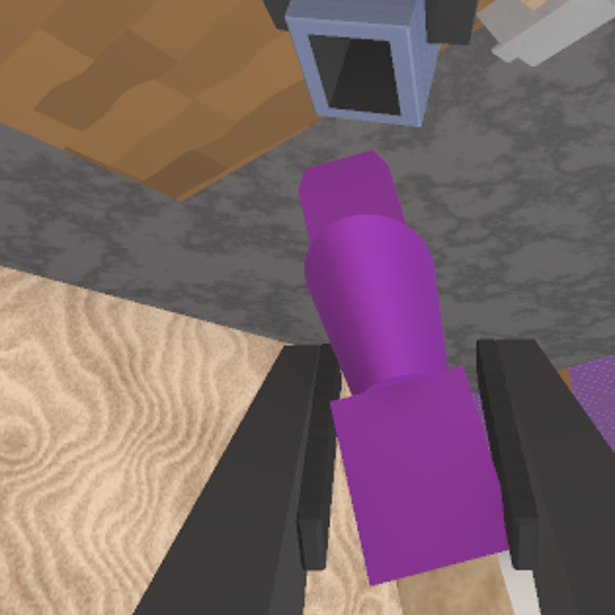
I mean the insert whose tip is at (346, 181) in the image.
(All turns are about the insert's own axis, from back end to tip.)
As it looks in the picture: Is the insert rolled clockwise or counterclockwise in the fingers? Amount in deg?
counterclockwise, 4 degrees
